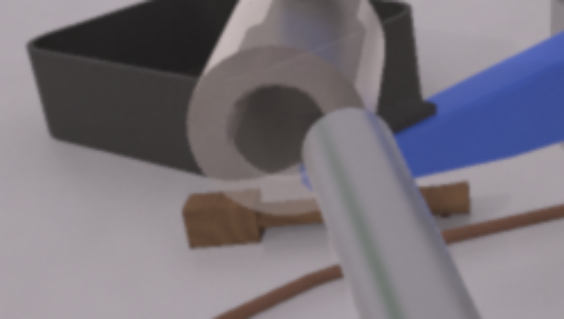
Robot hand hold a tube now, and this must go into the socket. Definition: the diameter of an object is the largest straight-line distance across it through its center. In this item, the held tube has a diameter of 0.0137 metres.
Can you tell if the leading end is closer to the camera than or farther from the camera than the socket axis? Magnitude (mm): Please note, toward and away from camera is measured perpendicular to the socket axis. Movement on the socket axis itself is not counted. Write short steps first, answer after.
Leading end at [348, 149], socket at [279, 133]
Gap along the axis ≈ 15.7 mm
Pushed straight in, it lands at [355, 109]
Its miss has a component of 42.5 px closer to the camera
Scale that way ≈ 5.79 px/mm
Offset = 42.5 / 5.79 = 7.3 mm
So: Closer, 7.3 mm
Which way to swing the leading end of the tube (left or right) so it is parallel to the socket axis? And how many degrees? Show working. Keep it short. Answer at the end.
Leading end at [348, 149]
30 mm back along its center line: [394, 259]
If it were straight, that would be at [330, 245]
The difference has a component of 66.3 px right
At about 7.83 px/mm, that's 66.3 / 7.83 = 8.5 mm
Its tail end leans asin(8.5 / 30) = 16° that way, so its leading end points left
So: Right, 16 degrees
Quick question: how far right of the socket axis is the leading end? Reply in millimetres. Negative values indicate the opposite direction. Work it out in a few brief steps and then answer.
Leading end at [348, 149], socket at [279, 133]
Gap along the axis ≈ 15.7 mm
Pushed straight in, it lands at [355, 109]
Its miss has a component of 68.3 px right
Scale that way ≈ 6.36 px/mm
Offset = 68.3 / 6.36 = 10.7 mm
So: 10.7
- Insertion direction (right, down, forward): [-0.02, -0.50, 0.86]
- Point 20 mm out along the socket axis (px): [262, 187]
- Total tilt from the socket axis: 16 degrees
